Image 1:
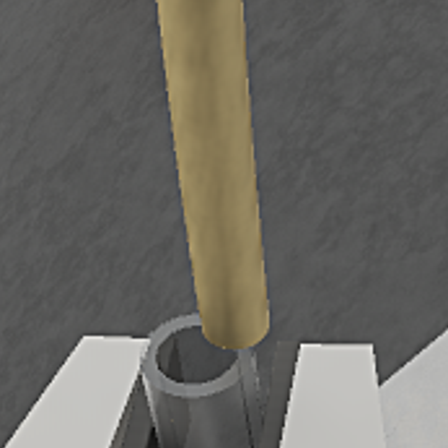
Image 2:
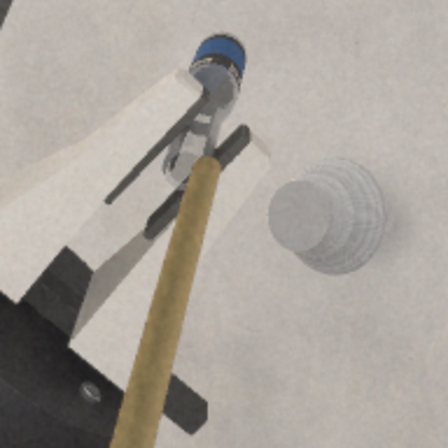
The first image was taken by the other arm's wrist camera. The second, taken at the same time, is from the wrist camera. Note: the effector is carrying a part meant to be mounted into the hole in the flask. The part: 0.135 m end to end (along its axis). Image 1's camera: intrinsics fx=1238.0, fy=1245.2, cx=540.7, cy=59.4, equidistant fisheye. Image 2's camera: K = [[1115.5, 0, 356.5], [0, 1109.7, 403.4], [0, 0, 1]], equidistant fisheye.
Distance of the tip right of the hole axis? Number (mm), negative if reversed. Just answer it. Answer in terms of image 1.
3.5
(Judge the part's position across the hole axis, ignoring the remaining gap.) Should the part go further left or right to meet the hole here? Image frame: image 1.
left
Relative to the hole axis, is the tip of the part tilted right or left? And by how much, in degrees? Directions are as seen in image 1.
left, 1°
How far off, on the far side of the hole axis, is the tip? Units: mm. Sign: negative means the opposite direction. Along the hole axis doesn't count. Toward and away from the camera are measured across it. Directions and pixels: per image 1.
2.0
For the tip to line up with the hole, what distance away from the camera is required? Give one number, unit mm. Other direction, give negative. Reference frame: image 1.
-2.0
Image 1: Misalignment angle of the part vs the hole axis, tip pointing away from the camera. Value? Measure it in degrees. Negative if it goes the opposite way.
5
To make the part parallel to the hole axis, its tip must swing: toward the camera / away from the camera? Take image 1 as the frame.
toward
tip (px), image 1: [235, 323]
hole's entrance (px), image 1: [196, 354]
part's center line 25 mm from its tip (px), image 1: [206, 70]
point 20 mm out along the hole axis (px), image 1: [160, 146]
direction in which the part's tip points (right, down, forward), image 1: [-0.08, 0.80, 0.59]
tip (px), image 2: [206, 169]
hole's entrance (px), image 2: [186, 168]
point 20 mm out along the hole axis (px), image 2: [174, 207]
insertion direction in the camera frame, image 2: [-0.03, -0.53, 0.85]
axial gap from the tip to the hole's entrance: 0.7 mm
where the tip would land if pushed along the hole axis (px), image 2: [206, 168]
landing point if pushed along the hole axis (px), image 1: [236, 329]
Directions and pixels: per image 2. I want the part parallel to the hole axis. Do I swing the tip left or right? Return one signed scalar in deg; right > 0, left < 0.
0
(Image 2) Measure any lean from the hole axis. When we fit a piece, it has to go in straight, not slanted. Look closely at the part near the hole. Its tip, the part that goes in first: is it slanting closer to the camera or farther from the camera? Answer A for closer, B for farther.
A
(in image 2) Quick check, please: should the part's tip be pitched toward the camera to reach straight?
No
